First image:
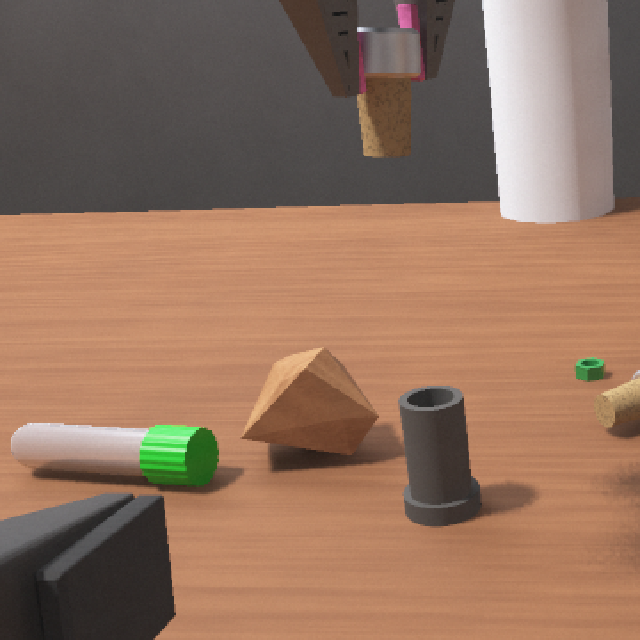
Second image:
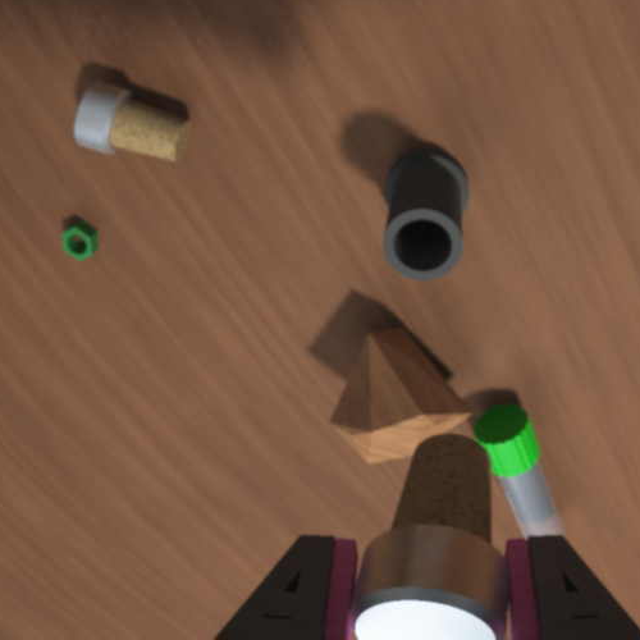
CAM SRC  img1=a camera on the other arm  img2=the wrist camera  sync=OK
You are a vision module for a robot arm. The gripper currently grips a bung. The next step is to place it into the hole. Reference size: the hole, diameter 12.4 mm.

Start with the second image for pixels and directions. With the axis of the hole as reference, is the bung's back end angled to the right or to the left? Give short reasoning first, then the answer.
Leading end at (452, 462)
20 mm back along its center line: (433, 584)
If it were straight, that would be at (451, 585)
The difference has a component of 18.0 px to the left
At about 8.94 px/mm, that's 18.0 / 8.94 = 2.0 mm
Its back end leans asin(2.0 / 20) = 6° that way, so its leading end points to the right
=> Left

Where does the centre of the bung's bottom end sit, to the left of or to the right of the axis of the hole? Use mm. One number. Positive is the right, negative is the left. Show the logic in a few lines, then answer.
Leading end at (452, 462), hole at (422, 245)
Gap along the axis ≈ 63.4 mm
Pushed straight in, it lands at (451, 243)
Its miss has a component of 28.8 px to the right
Scale that way ≈ 4.76 px/mm
Offset = 28.8 / 4.76 = 6.1 mm
=> 6.1

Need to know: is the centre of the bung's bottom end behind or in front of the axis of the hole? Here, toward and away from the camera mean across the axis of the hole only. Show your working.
The second image: leading end at (452, 462), hole at (422, 245)
The first image: leading end at (387, 155), hole at (431, 397)
Let g be the gap along the axis, d the offset away from the second image's camera, and s the offset to the right in the second image
s ≈ 6.0 mm
In the second image it looks 28.3 mm out along the axis: 0.46 g + 0.89 d - 0.04 s = 28.3
In the first image it looks 56.8 mm out along the axis: 0.92 g + 0.27 d - 0.27 s = 56.8
Solving: g = 63.8 mm, d = -0.9 mm
=> In front

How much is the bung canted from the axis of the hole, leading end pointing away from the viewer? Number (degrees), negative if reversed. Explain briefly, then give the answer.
If it were straight, the bung would be seen about 45° from end-on
It's seen about 45° from end-on
Its back end leans 45 - 45 = 0°
=> 0
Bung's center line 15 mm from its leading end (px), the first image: (383, 86)
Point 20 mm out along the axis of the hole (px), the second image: (418, 295)
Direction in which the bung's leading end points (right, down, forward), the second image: [0.12, -0.48, 0.87]
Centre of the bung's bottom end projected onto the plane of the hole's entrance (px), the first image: (417, 406)

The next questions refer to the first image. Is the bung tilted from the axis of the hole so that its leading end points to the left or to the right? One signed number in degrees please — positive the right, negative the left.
-4
